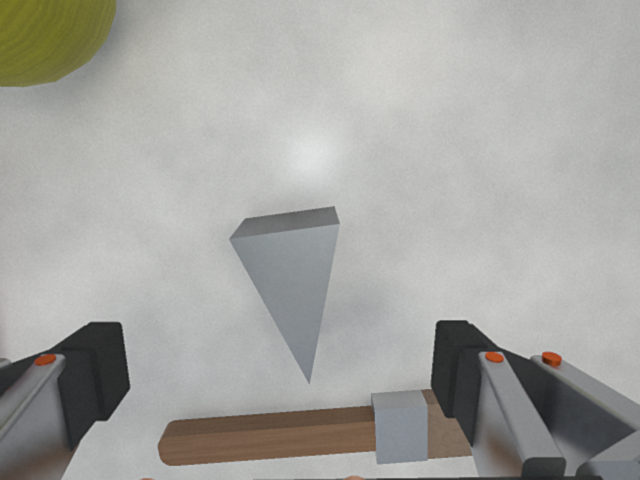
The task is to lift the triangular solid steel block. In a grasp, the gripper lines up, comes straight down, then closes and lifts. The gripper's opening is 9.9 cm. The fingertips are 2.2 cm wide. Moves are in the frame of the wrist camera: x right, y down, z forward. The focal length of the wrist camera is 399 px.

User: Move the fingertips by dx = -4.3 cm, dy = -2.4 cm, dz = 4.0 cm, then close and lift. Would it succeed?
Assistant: No

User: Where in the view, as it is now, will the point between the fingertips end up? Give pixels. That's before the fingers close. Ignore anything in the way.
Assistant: (189, 271)

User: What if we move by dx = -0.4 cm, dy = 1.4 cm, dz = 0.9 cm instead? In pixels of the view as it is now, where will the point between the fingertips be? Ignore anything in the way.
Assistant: (272, 387)

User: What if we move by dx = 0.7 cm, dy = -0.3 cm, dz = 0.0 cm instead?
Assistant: (303, 345)

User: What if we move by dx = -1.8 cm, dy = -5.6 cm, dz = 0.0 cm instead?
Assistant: (225, 182)

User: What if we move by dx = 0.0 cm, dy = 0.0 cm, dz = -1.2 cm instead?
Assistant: (277, 366)

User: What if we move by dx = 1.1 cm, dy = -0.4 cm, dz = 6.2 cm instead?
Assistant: (316, 309)

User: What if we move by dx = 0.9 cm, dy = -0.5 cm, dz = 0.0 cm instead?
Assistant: (308, 339)

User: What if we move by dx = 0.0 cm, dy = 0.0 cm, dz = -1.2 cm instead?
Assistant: (277, 367)
